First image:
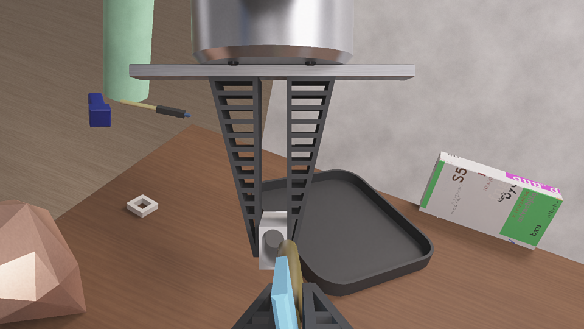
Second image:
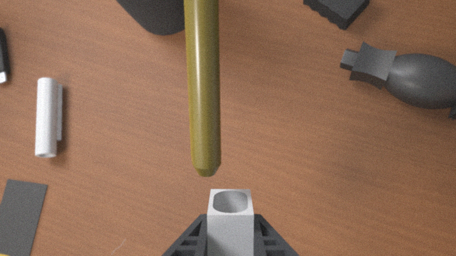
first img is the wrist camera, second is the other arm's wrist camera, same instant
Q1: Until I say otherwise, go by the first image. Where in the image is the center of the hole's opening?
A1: [273, 248]
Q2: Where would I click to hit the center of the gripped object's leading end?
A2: [288, 256]
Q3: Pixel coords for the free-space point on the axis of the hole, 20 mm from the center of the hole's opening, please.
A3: [271, 260]
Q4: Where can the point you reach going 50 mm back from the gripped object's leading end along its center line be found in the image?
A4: [289, 277]
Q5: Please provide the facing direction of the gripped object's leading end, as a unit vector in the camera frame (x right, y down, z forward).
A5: [-0.02, 0.04, 1.00]
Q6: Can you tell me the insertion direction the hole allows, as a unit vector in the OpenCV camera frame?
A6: [-0.01, -0.09, 1.00]
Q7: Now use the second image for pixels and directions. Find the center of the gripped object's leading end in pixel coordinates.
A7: [206, 170]
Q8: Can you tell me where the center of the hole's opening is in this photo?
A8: [230, 200]
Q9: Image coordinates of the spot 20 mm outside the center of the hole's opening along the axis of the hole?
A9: [230, 136]
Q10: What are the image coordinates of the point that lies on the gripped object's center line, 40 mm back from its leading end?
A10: [201, 34]
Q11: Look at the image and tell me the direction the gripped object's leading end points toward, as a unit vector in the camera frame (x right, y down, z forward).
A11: [0.01, 0.95, 0.32]
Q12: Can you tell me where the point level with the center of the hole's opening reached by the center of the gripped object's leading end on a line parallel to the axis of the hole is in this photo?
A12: [206, 199]
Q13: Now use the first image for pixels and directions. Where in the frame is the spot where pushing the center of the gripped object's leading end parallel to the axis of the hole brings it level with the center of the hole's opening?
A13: [288, 250]
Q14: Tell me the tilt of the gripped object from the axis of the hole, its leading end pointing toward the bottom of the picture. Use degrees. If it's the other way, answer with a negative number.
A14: +7
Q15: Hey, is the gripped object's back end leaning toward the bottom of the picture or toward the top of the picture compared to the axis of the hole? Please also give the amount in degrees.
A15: Up, 7°
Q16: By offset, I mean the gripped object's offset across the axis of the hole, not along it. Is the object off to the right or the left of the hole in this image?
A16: The right
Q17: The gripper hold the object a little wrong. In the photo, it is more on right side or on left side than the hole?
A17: Right side
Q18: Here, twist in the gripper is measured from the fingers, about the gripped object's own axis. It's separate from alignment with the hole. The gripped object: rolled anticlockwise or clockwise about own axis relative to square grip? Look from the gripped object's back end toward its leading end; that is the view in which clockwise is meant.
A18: Anticlockwise
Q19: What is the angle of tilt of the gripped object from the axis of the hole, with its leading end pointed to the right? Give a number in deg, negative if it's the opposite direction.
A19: 0
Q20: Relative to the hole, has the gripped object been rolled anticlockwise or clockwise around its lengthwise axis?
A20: Anticlockwise
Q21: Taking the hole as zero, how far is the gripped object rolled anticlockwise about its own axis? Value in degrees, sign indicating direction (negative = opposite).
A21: +9
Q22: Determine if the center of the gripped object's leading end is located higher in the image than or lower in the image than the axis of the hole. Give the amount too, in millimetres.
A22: Lower, 1.2 mm
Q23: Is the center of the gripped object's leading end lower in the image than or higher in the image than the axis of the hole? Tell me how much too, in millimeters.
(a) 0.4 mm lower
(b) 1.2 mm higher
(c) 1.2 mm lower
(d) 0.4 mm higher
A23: c
